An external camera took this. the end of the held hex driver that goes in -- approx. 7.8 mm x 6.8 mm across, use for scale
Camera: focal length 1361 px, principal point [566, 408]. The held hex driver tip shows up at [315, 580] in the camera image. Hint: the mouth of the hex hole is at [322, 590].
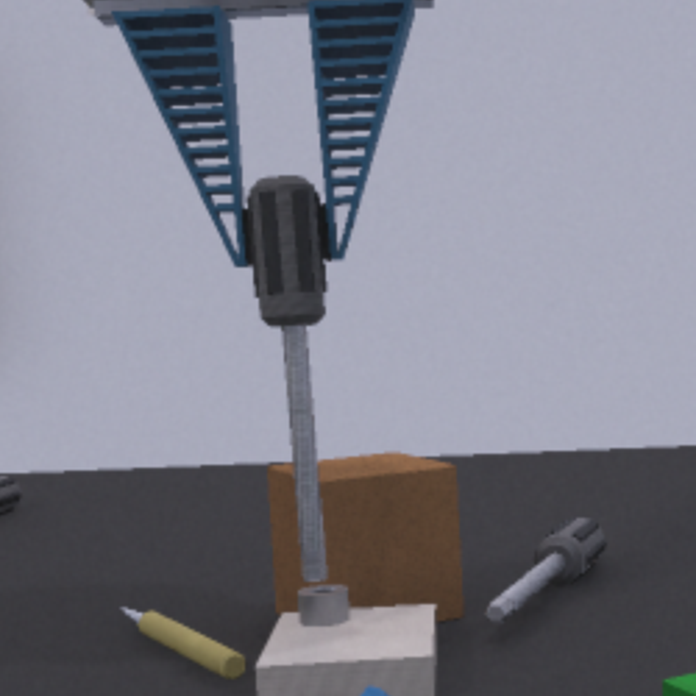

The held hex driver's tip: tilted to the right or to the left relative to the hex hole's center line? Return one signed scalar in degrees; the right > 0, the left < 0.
1
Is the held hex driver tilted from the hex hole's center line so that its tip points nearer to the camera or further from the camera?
nearer
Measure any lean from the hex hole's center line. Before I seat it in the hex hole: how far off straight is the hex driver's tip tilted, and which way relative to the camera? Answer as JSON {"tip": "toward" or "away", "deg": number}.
{"tip": "toward", "deg": 4}
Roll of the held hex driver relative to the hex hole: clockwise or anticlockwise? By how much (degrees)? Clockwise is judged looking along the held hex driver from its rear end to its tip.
Can't tell exactly from this view: somewhere between 19° clockwise and 34° anticlockwise. A closer look or another angle would help.
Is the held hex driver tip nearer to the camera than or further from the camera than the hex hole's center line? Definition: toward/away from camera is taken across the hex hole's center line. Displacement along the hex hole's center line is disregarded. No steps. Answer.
nearer
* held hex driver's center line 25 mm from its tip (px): [308, 503]
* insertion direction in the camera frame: [0.04, 0.99, 0.10]
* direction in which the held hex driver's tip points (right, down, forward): [0.08, 1.00, 0.04]
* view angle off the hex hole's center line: 77°
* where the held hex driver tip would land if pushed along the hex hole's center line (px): [316, 603]
